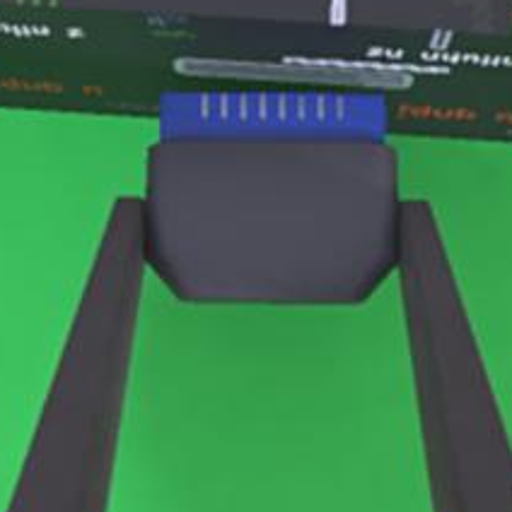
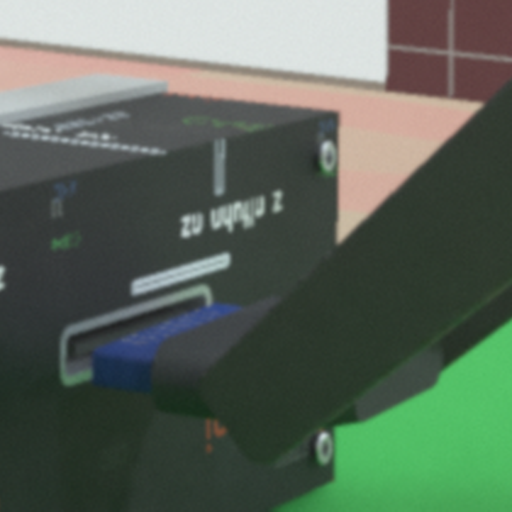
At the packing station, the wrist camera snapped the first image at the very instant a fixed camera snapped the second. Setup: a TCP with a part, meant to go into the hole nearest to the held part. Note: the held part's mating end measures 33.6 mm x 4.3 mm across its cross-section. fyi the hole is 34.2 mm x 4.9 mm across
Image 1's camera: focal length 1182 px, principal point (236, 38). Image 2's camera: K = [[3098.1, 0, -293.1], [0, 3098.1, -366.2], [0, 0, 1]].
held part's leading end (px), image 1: (272, 96)
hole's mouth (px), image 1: (292, 73)
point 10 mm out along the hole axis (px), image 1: (288, 135)
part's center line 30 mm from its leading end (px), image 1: (271, 295)
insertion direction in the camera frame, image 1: [0.08, -0.93, 0.36]
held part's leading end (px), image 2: (155, 343)
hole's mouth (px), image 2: (138, 333)
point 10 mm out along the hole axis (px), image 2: (211, 345)
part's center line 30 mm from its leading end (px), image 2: (393, 377)
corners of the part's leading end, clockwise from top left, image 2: (91, 349), (214, 302), (214, 336), (90, 387)
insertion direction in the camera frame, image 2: [-0.79, -0.01, 0.61]
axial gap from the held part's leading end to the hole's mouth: 4.0 mm
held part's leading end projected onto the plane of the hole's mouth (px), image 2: (126, 338)
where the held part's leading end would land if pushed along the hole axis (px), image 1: (274, 72)

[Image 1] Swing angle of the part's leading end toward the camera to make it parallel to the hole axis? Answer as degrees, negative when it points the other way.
0

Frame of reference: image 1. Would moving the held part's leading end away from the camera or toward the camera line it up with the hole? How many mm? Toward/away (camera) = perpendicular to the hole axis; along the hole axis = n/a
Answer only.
toward, 0.2 mm

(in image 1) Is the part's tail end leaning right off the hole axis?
yes

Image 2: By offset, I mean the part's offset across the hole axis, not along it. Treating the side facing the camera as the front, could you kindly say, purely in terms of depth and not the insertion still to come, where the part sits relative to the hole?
In front of it
